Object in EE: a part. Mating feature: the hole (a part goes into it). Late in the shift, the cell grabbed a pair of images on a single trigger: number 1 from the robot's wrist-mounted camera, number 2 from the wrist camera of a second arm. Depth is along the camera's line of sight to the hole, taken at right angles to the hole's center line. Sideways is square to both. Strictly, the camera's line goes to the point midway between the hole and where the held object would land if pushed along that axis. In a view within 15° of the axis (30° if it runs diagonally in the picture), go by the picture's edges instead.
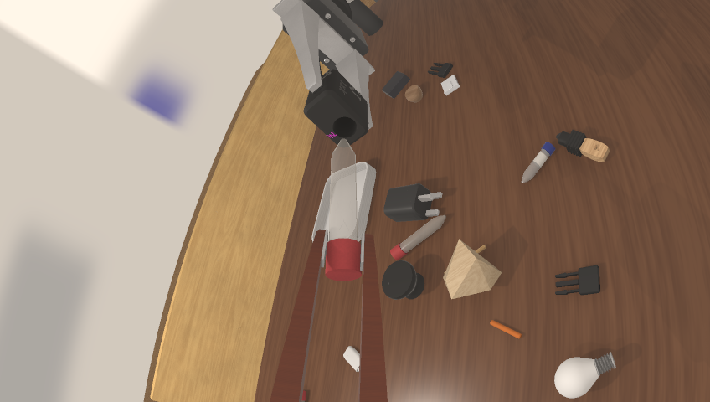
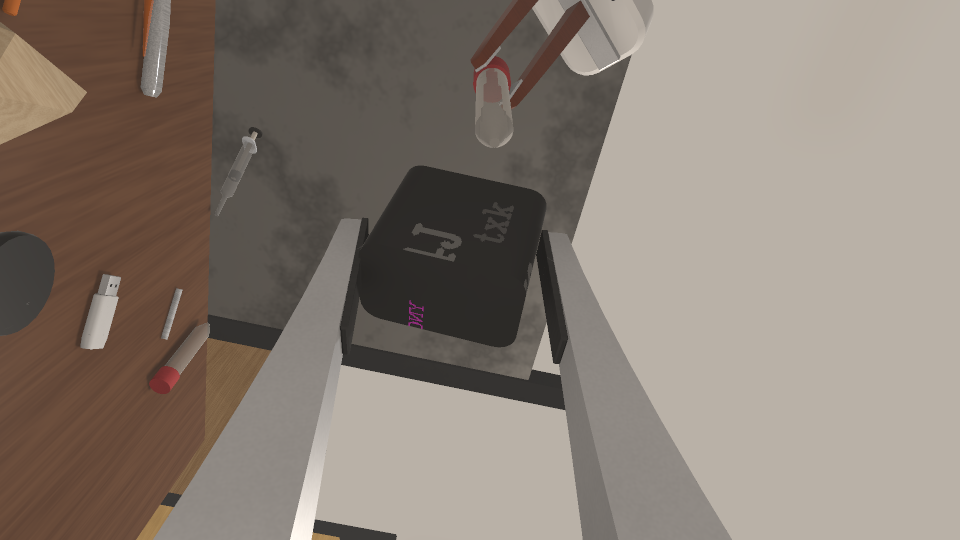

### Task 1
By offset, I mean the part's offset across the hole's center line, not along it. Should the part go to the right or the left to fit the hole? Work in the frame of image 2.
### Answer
It should go to the left.

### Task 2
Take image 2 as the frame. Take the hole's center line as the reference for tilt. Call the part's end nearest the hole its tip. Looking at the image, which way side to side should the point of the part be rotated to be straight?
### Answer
Left

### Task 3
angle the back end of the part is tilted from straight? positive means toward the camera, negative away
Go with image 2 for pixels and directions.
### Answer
-11°

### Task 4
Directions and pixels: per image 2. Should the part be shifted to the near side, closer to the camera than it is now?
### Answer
No

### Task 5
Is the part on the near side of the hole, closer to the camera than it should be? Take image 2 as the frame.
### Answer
Yes
